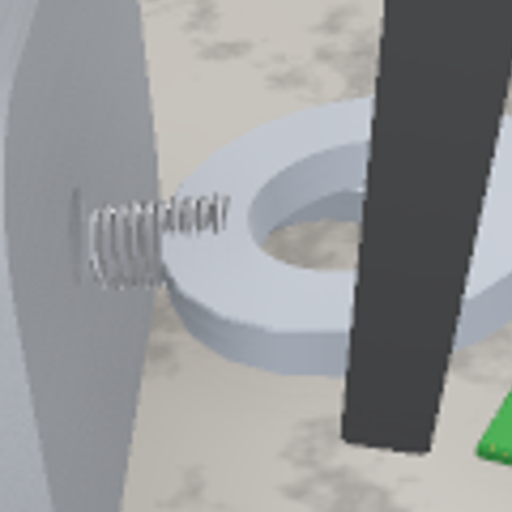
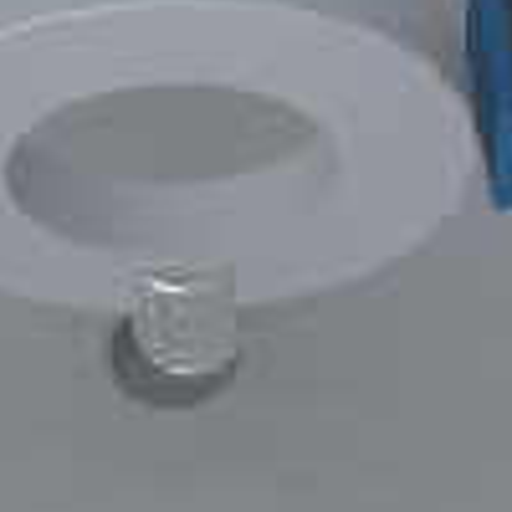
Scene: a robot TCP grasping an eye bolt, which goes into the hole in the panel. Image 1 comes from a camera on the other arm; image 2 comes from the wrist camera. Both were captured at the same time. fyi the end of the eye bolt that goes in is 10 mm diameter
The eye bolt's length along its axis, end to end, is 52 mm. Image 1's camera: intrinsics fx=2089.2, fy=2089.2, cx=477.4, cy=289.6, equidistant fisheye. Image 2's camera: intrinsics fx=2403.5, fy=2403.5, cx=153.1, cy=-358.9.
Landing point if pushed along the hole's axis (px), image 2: (196, 340)
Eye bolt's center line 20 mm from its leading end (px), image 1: (275, 233)
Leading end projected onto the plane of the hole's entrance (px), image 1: (77, 248)

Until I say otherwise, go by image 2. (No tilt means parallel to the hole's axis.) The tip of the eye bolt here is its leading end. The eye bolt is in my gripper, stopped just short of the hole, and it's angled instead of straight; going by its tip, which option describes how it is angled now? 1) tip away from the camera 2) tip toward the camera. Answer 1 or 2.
1

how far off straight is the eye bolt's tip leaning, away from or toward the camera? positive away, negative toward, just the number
+7°
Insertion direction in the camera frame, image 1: [-1.00, 0.03, -0.01]
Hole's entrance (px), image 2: (173, 344)
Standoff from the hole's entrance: 2.8 mm

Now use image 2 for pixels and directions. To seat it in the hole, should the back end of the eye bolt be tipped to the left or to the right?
left

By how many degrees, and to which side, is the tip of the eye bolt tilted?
2° to the left
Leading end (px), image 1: (101, 248)
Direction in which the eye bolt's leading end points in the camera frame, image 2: [0.06, 0.67, 0.74]
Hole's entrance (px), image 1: (78, 237)
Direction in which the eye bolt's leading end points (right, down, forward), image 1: [-0.99, 0.08, 0.10]

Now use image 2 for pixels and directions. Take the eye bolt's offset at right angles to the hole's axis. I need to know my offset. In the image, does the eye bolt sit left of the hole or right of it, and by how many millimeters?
Right of it, 1.9 mm
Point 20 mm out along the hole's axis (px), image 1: (255, 232)
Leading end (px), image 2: (192, 322)
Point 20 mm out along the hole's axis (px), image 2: (143, 204)

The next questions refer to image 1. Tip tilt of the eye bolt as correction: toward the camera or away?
As correction, the tip should be tilted 6° toward the camera.

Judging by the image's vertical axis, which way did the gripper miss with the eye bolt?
Down

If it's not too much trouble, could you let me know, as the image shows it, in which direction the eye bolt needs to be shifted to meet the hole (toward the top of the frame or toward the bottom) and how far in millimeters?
Toward the top of the frame, 1.3 mm
